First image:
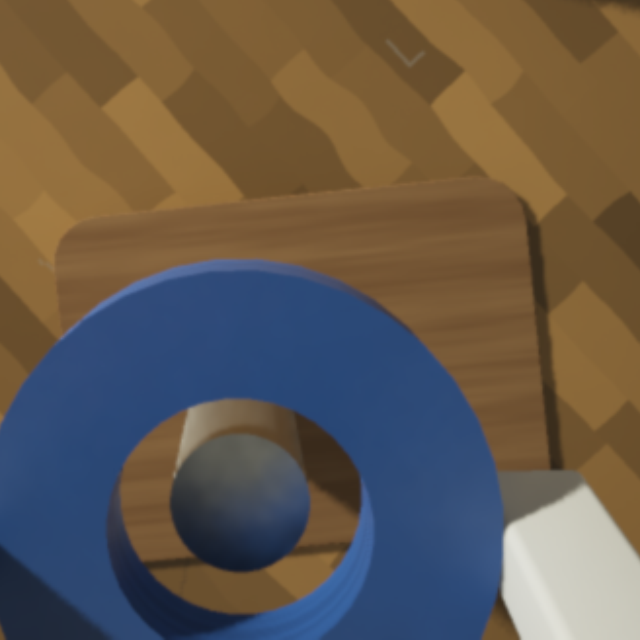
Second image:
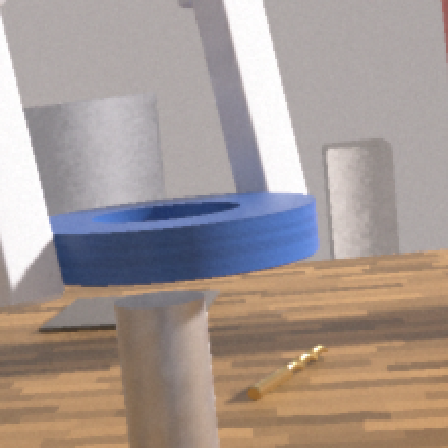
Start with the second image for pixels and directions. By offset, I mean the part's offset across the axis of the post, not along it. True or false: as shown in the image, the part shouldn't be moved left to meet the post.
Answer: False
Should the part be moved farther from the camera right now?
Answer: Yes
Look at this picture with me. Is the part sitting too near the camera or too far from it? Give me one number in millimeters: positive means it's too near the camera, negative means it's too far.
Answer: +3.5 mm
